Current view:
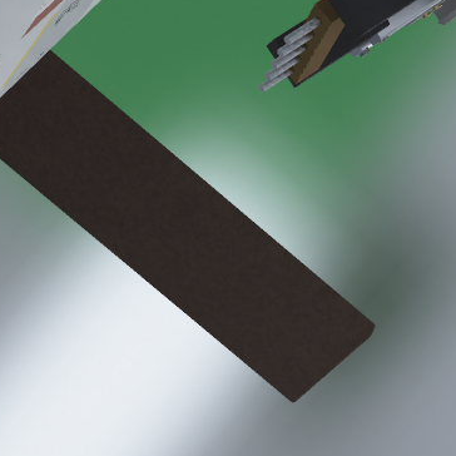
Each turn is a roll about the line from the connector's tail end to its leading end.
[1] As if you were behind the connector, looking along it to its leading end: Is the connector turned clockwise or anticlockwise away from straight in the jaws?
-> Clockwise

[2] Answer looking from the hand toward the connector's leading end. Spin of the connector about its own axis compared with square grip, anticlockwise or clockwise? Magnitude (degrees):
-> 13° clockwise

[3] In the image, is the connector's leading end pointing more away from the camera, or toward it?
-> Toward
